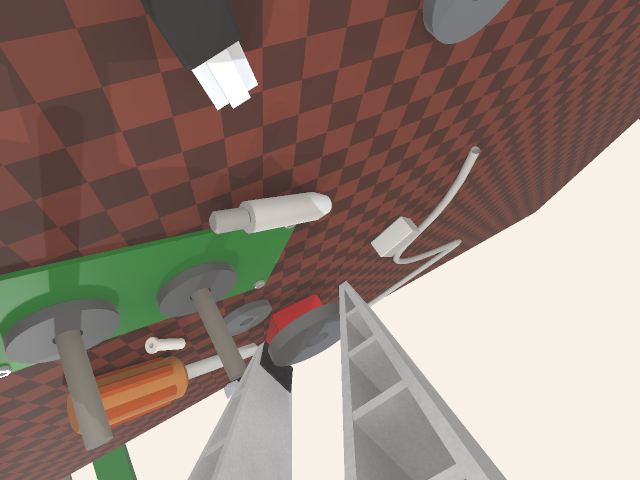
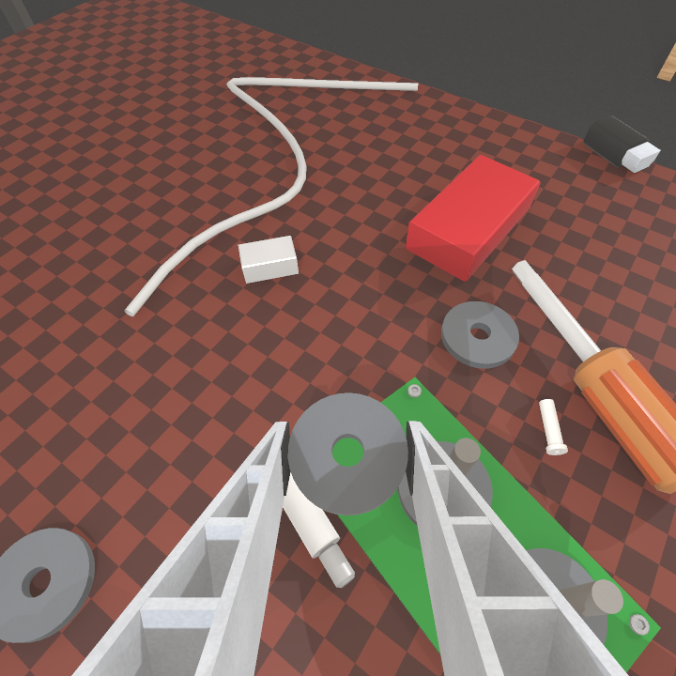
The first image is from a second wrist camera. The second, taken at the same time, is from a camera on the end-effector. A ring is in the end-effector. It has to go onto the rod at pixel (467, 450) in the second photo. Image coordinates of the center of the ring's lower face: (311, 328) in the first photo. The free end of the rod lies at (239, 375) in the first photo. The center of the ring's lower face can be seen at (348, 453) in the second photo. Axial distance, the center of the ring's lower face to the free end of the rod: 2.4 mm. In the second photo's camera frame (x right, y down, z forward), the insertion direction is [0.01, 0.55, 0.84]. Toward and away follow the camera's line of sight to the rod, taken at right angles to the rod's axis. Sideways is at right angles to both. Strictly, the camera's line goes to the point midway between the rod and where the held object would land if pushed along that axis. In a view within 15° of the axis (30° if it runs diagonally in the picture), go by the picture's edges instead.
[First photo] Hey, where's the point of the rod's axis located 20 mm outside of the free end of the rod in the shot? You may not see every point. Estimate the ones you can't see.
(261, 421)
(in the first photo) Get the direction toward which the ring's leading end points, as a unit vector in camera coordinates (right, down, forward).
[-0.47, -0.74, 0.49]
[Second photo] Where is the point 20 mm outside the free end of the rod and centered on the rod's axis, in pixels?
(482, 426)
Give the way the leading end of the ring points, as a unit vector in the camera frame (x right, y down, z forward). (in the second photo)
[0.02, 0.44, 0.90]
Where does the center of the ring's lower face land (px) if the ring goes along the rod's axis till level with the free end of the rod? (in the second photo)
(348, 455)
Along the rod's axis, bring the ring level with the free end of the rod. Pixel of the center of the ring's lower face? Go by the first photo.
(308, 323)
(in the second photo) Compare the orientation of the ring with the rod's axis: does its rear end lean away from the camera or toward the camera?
Toward
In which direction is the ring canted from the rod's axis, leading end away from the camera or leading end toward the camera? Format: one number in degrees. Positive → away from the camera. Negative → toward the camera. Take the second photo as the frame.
+6.8
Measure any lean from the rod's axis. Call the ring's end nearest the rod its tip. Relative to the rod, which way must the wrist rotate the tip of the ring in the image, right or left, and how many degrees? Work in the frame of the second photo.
Right, 1.7 degrees
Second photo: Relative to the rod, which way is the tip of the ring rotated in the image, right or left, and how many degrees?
Left, 1.7 degrees
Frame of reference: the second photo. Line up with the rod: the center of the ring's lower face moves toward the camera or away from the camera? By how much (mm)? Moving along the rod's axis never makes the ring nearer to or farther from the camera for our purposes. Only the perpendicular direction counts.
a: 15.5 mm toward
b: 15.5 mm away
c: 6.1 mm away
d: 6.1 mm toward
b
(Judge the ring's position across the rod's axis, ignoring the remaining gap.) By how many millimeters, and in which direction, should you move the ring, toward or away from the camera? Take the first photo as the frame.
19.2 mm away from the camera
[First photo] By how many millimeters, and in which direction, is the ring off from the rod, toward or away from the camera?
19.2 mm toward the camera
